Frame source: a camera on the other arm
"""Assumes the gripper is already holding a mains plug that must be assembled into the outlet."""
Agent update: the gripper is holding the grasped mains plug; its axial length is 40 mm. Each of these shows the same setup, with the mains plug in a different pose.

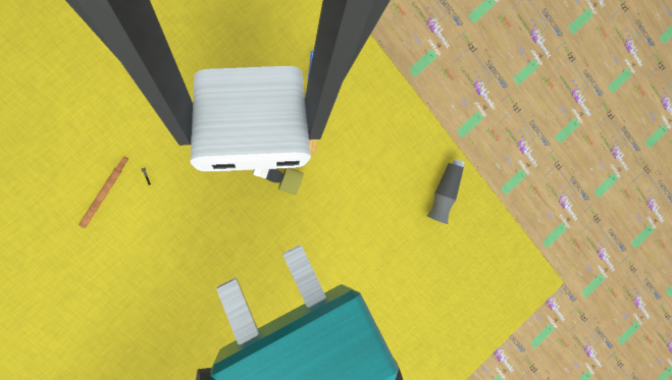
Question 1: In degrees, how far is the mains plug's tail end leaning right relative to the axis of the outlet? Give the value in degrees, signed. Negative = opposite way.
+22.9
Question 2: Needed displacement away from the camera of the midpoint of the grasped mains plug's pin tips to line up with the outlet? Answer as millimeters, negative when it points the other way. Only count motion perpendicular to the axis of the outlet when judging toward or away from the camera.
0.0
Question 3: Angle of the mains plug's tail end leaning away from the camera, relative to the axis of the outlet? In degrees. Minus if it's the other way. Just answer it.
+3.9
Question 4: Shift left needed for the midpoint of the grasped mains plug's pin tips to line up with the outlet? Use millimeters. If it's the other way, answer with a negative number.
0.0
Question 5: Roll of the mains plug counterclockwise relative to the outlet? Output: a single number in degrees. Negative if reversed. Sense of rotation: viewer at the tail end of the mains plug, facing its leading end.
+0.7

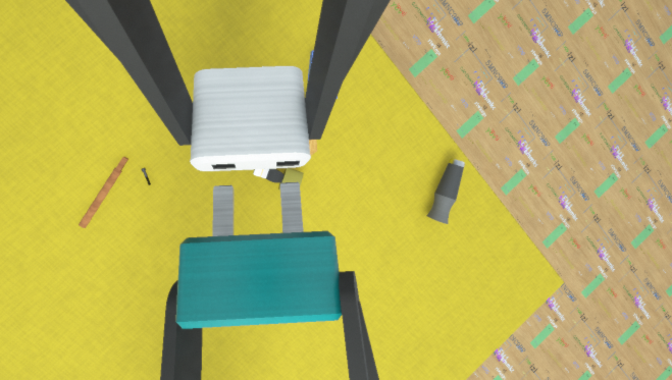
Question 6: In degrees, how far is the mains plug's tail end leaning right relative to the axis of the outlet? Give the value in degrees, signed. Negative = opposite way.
0.0
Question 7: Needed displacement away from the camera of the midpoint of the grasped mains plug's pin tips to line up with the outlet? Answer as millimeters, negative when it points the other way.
+0.1
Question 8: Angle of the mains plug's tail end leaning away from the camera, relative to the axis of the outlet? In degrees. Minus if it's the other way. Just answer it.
0.0
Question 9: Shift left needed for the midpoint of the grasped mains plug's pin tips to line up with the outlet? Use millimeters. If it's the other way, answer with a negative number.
0.0
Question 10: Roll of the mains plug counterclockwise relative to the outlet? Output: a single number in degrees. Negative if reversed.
0.0

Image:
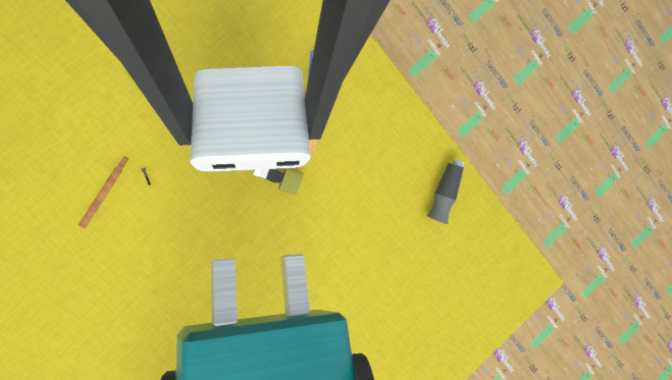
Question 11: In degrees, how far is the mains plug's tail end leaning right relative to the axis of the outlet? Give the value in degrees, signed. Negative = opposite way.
+1.8
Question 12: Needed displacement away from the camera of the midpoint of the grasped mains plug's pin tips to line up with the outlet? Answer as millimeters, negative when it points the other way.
+2.1
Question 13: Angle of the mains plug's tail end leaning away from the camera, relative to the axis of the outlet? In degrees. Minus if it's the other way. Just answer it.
+0.1
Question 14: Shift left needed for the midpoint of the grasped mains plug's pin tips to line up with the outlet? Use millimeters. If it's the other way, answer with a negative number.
-0.2
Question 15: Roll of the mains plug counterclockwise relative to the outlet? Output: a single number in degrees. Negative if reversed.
-19.3

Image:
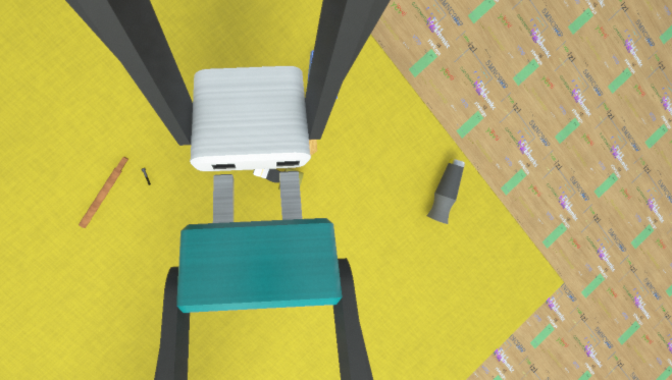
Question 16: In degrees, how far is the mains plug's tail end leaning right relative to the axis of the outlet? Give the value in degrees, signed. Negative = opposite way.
0.0
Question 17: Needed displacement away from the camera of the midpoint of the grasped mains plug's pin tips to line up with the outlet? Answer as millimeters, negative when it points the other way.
0.0
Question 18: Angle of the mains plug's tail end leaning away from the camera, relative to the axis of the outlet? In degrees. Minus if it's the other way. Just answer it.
0.0
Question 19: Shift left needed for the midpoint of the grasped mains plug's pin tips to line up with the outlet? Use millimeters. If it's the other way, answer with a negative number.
0.0
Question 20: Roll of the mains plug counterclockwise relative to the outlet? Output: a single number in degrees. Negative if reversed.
0.0

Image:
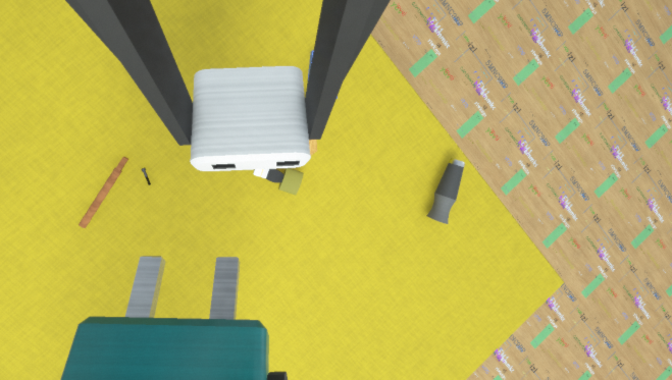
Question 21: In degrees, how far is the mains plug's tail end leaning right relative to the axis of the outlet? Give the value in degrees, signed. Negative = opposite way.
-5.7
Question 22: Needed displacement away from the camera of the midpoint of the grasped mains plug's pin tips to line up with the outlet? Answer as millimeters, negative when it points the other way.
+4.7
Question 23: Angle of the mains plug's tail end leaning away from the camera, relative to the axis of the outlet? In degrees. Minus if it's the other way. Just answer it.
-14.1
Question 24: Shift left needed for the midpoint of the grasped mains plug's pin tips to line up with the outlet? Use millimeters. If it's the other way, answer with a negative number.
-20.3
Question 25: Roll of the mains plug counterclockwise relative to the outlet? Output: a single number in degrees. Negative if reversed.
+2.0

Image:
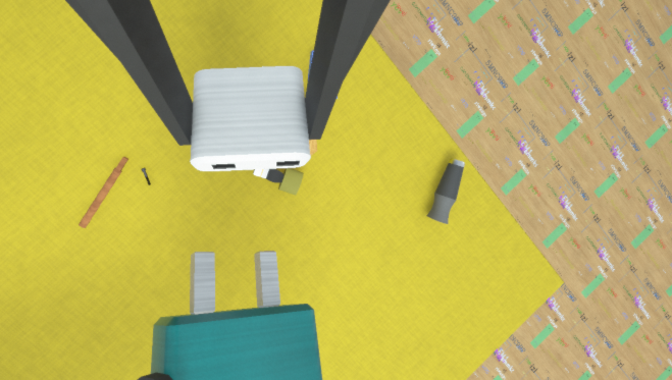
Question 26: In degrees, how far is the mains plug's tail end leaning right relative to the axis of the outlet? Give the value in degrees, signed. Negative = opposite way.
+1.7
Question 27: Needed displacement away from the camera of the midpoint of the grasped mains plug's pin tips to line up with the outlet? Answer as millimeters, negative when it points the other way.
-4.7
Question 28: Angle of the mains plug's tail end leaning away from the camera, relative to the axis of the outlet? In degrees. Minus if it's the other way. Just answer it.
-3.1
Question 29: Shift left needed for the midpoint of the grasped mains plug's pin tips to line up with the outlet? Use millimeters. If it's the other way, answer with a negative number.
-7.4
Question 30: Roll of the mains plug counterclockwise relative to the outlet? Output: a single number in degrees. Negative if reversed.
-29.7

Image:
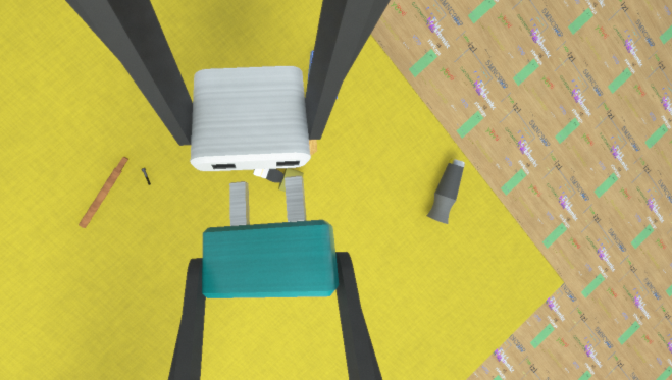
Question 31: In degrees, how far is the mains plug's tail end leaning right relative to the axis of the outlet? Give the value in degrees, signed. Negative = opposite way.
+0.3
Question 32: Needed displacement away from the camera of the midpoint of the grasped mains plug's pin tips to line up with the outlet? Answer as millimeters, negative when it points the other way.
-15.8
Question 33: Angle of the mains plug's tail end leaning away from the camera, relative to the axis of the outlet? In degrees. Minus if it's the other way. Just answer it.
+4.6
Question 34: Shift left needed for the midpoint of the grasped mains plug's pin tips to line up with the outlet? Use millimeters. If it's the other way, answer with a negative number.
+3.4
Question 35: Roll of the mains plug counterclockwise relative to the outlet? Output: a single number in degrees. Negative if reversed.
+15.8

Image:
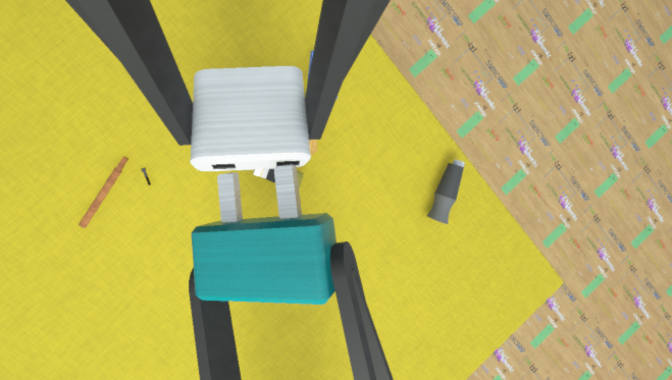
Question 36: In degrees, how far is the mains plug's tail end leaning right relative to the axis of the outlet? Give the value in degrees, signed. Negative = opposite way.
+4.0
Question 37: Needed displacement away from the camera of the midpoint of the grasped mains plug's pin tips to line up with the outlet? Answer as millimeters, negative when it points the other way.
-0.3
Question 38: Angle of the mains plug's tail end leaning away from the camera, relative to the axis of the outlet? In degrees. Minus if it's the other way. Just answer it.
+13.6
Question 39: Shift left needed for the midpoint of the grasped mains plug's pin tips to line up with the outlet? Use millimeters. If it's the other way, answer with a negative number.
-0.3
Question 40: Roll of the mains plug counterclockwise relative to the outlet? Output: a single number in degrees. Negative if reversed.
+25.8
